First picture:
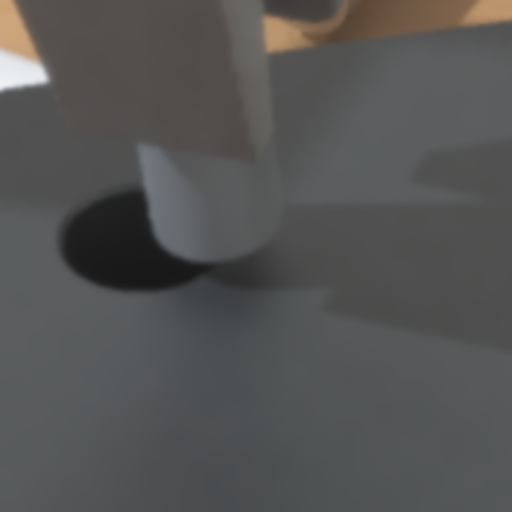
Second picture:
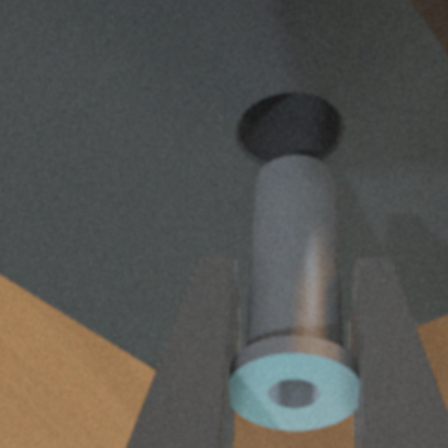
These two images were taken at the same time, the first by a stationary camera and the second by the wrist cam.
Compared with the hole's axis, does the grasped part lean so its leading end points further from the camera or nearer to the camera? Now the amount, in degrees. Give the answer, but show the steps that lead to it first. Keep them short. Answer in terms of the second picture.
If it were straight, the grasped part would be seen about 49° from end-on
It's seen about 44° from end-on
Its tail end leans 49 - 44 = 5° nearer to the camera, so its leading end points further from the camera
So: Further, 5 degrees

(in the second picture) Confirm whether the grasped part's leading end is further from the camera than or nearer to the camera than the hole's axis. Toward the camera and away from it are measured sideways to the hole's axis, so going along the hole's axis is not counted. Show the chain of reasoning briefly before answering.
The second picture: leading end at [296, 185], hole at [290, 132]
The first picture: leading end at [218, 216], hole at [143, 236]
Let g be the gap along the axis, d the offset away from the second picture's camera, and s the offset to the right in the second picture
s ≈ 0.1 mm
In the second picture it looks 6.4 mm out along the axis: 0.72 g + 0.7 d = 6.4
In the first picture it looks 1.2 mm out along the axis: 0.76 g - 0.22 d + 0.61 s = 1.2
Solving: g = 3.2 mm, d = 5.9 mm
So: Further

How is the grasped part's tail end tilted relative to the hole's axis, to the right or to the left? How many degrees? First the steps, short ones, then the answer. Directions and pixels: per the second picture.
Leading end at [296, 185]
20 mm back along its center line: [295, 319]
If it were straight, that would be at [310, 328]
The difference has a component of 14.1 px to the left
At about 9.55 px/mm, that's 14.1 / 9.55 = 1.5 mm
Its tail end leans asin(1.5 / 20) = 4° that way, so its leading end points to the right
So: Left, 4 degrees
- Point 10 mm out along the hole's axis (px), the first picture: [139, 133]
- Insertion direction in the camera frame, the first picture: [-0.05, 0.79, 0.61]
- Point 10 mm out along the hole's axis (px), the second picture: [296, 196]
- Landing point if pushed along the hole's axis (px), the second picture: [294, 165]
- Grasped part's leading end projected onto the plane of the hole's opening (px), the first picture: [219, 249]
